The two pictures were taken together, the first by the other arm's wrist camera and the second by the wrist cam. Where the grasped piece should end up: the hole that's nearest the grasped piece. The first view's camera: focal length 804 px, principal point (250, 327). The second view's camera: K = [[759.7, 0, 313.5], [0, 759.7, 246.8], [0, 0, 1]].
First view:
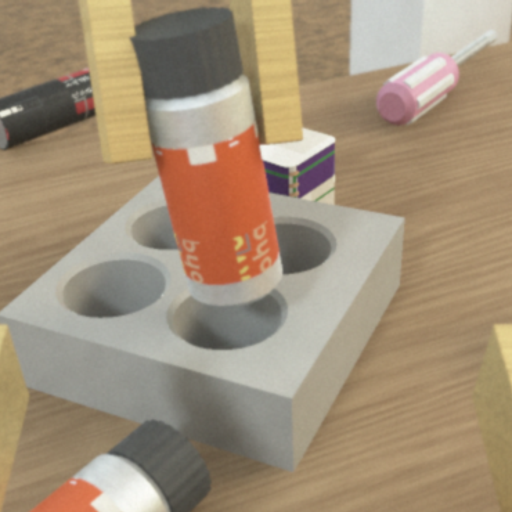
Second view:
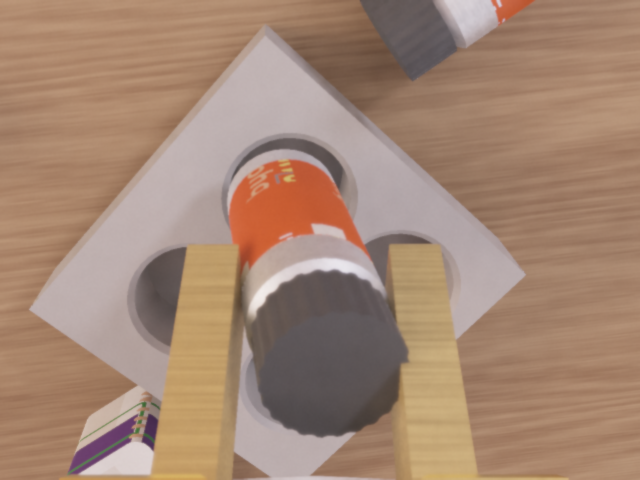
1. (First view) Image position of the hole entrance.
(227, 311)
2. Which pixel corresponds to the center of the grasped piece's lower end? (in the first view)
(236, 285)
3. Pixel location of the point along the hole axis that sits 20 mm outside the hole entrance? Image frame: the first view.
(221, 245)
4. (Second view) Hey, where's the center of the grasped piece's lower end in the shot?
(281, 197)
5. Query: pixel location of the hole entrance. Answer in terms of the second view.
(290, 199)
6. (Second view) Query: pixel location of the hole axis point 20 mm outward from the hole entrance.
(292, 230)
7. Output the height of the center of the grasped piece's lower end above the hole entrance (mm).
10.1 mm
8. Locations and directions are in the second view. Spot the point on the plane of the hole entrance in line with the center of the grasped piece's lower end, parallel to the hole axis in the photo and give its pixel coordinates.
(280, 183)
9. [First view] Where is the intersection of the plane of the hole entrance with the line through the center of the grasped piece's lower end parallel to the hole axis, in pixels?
(239, 318)
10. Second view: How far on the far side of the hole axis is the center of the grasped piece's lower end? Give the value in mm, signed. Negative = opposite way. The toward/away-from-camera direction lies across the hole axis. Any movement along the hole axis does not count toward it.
-4.1
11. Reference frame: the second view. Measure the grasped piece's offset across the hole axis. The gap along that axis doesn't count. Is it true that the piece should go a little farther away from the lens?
Yes
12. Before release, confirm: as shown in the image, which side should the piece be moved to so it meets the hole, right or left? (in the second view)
Right
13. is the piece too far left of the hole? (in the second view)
yes
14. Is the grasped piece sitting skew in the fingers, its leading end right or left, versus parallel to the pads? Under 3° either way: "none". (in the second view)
Left
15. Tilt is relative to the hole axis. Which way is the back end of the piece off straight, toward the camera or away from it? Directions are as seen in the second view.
Away from the camera, by 6.0°.
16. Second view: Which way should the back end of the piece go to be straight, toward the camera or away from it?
Toward the camera, by 6.0°.
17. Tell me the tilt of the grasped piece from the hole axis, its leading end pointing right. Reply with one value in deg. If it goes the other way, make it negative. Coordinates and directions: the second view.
-5.5
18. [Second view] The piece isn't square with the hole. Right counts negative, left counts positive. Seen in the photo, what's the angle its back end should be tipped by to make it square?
5.5°
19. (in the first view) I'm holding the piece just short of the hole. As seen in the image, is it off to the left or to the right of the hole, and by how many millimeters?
To the right, 3.0 mm
